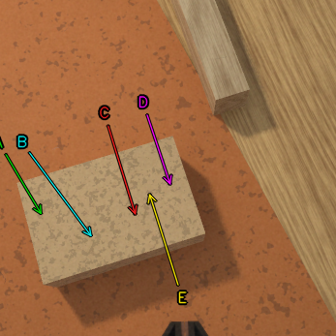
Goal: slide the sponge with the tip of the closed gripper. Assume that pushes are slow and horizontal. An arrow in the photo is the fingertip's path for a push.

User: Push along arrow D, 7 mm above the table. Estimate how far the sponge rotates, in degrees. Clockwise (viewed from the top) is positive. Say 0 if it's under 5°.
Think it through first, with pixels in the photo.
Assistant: The push goes from (147, 114) to (170, 183).
In the photo, it goes mostly down.
The center of mass is at (113, 213).
The push's line passes right of the center of mass.
Pushing down, right of the center of mass, turns it clockwise.
Answer: 33
